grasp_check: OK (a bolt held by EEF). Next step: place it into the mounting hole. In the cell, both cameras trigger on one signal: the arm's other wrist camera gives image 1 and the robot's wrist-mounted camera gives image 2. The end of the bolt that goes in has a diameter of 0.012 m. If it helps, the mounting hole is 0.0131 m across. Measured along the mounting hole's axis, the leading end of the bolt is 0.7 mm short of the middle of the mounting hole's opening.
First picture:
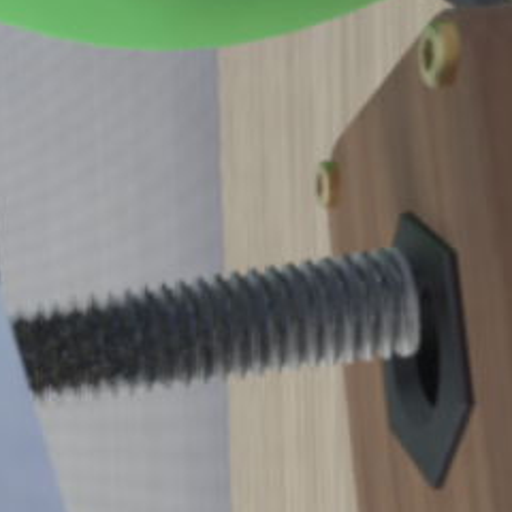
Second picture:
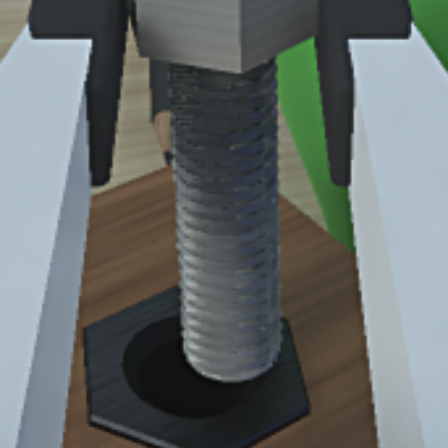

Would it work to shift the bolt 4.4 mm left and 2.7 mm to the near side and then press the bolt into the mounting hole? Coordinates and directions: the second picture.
Not yet. Tilt the bolt's rear end 6 deg right, pivoting on its tip. Then make that move, and slide it straight in.
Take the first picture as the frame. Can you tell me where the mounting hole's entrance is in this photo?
[413, 348]
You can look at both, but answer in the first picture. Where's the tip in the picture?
[404, 299]
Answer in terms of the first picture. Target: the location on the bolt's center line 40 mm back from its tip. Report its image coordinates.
[28, 356]
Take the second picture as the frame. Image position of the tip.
[232, 347]
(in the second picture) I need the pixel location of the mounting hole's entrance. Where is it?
[194, 364]
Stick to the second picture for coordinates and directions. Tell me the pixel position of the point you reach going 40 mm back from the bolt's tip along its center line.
[222, 69]
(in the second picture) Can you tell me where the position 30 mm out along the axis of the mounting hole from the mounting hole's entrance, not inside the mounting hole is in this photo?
[211, 158]
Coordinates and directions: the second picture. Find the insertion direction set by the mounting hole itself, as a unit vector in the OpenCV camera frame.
[-0.07, 0.89, 0.45]
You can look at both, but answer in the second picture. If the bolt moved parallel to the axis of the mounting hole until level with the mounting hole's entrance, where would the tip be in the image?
[232, 352]
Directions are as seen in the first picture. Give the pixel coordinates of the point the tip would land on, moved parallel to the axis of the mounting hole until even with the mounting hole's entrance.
[411, 299]
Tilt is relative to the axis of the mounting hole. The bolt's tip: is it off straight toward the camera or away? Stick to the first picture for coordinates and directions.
Toward, by 2°.
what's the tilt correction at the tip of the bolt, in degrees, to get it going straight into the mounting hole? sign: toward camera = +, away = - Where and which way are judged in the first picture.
-2°
